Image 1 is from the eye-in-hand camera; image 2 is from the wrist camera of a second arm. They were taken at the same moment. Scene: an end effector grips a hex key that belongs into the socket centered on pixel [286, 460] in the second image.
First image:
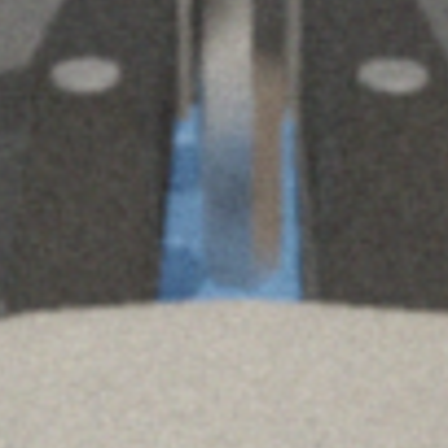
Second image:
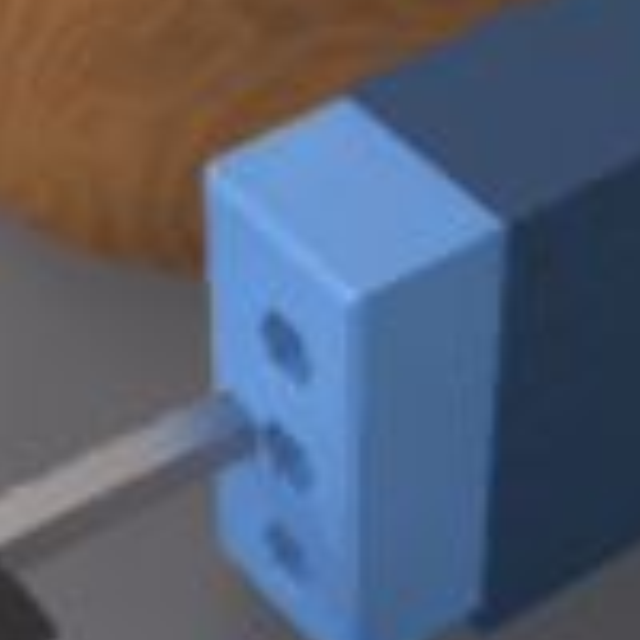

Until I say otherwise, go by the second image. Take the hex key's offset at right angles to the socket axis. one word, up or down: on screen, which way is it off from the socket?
up
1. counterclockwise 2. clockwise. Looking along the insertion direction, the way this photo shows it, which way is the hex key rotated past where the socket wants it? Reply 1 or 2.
2
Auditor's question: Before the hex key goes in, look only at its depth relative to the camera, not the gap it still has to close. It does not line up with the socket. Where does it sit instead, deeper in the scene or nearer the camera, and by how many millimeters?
Deeper in the scene, 6.1 mm
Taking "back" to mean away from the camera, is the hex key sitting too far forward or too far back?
too far back
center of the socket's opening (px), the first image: (166, 271)
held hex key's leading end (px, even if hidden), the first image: (242, 263)
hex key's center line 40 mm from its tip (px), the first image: (239, 15)
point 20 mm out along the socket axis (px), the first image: (153, 158)
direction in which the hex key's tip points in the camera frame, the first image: [0.02, 0.74, 0.67]
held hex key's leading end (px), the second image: (238, 420)
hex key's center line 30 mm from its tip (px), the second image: (13, 531)
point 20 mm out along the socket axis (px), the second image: (139, 539)
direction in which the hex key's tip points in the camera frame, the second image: [0.84, -0.40, 0.37]
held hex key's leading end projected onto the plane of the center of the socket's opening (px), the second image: (240, 419)
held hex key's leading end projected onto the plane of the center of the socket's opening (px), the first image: (242, 265)
